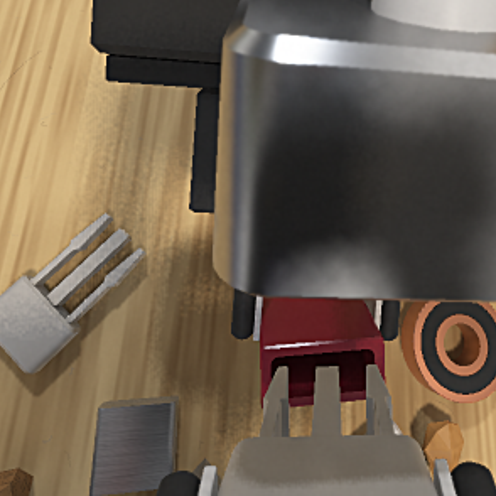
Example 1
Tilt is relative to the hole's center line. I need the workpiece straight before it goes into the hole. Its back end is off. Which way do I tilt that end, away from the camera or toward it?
Away from the camera.
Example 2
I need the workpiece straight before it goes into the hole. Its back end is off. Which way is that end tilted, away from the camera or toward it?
Toward the camera.
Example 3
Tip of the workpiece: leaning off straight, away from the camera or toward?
Away
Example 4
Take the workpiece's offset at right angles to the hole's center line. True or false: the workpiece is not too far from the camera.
True
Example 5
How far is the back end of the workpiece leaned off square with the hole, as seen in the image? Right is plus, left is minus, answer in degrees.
-5°
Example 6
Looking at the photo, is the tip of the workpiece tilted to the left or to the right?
To the right.
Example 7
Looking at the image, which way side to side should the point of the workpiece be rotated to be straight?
Left
